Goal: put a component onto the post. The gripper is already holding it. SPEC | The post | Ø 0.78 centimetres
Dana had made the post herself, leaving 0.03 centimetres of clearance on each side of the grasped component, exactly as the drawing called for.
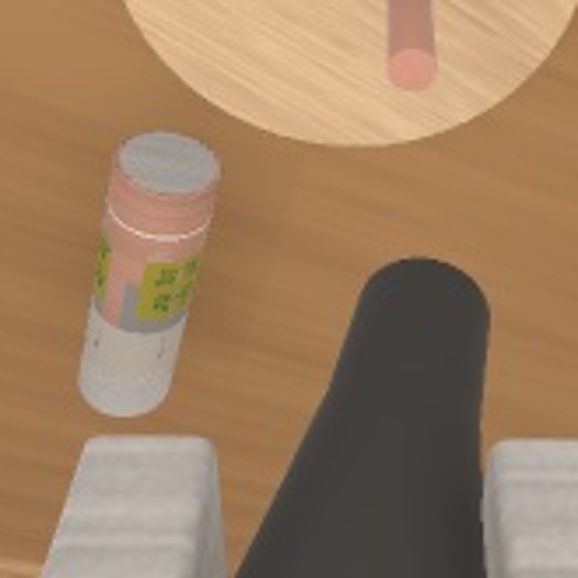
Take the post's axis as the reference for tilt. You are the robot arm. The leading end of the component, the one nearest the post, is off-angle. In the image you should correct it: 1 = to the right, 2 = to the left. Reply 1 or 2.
2
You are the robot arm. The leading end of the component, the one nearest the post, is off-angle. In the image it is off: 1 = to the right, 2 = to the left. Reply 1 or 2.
1
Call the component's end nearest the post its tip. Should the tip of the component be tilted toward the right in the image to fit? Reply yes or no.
no
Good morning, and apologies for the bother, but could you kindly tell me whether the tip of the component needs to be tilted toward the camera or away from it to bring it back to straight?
Toward
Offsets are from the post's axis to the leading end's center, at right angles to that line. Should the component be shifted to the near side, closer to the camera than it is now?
Yes
